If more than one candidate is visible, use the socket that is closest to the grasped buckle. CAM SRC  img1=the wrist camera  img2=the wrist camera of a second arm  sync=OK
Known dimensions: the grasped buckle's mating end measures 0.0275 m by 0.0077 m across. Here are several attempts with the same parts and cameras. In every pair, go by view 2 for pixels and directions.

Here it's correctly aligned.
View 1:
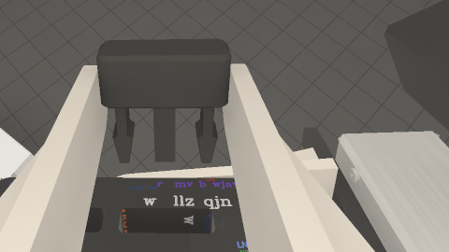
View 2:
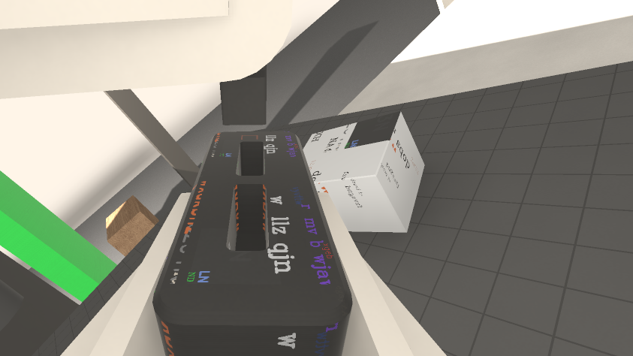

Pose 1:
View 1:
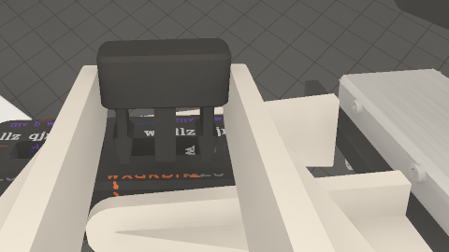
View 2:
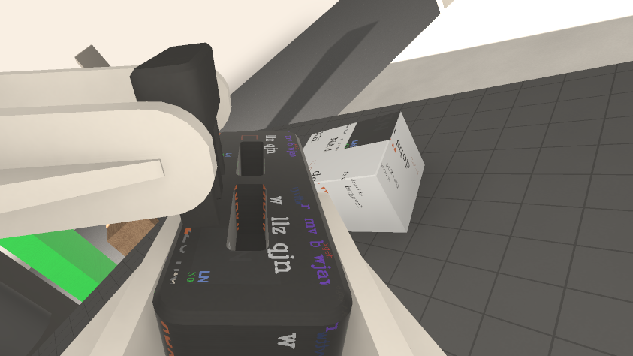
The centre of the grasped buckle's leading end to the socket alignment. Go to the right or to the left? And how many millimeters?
Right, 10 mm

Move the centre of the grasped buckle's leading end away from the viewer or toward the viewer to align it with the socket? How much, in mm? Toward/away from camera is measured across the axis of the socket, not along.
Toward, 2 mm

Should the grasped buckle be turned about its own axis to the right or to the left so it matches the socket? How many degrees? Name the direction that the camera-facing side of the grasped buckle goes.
Left, 2°

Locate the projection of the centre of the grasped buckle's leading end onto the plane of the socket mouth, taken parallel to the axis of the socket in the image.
[208, 211]

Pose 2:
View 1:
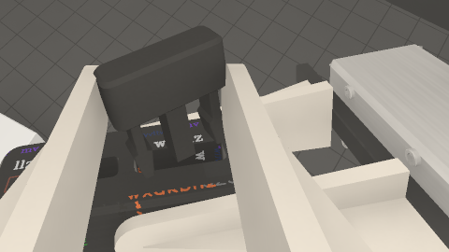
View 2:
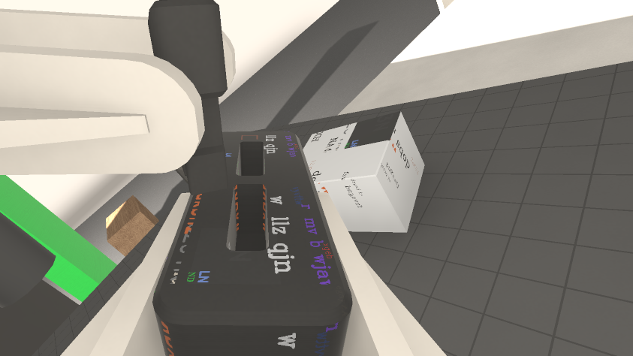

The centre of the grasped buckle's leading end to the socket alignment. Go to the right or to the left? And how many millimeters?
Right, 11 mm

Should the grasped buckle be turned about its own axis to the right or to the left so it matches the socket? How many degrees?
Left, 19°

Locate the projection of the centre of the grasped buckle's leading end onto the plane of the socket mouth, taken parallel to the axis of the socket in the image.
[204, 212]

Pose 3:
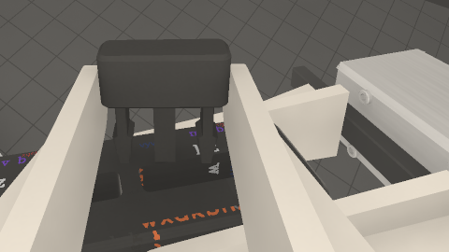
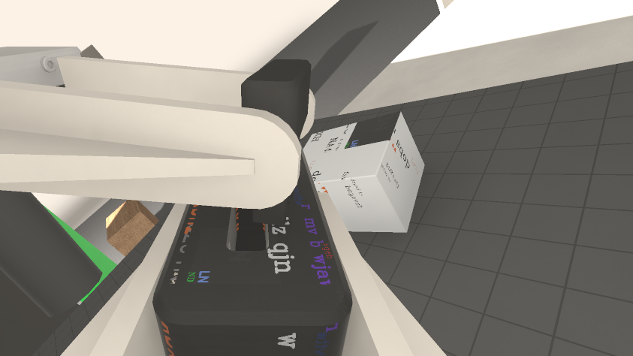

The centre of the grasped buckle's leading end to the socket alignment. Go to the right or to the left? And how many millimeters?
Left, 7 mm

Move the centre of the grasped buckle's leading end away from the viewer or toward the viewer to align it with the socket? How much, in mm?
Toward, 6 mm

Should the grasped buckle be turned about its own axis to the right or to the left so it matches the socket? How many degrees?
Right, 14°

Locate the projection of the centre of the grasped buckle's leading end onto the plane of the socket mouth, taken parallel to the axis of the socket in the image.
[277, 198]

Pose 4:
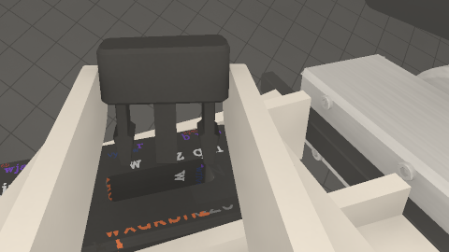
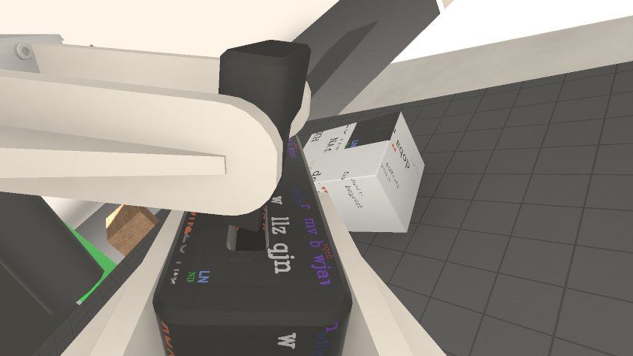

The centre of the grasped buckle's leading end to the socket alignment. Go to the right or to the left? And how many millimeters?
Left, 2 mm

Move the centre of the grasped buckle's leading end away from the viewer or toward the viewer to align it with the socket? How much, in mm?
Away, 3 mm

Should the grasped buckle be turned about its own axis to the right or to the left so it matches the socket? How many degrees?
Right, 16°

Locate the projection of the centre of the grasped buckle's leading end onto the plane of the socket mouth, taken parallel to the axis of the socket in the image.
[256, 217]

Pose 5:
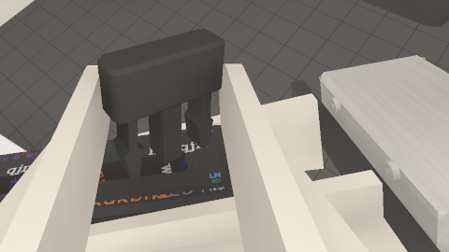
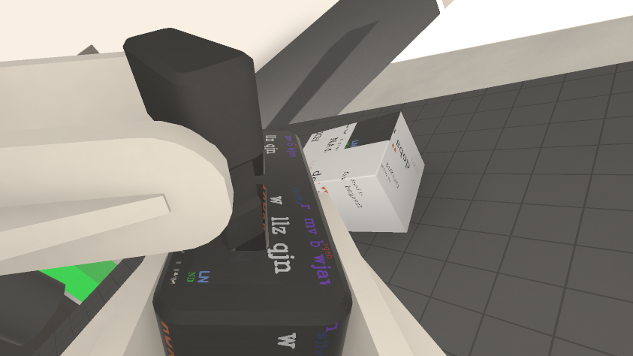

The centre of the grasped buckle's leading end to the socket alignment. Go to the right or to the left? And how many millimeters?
Right, 7 mm

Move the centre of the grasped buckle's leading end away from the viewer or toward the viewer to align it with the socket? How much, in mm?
Away, 9 mm

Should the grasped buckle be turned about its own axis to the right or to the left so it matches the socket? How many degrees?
Left, 32°

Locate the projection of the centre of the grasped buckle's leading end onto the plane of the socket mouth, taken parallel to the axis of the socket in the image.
[220, 235]
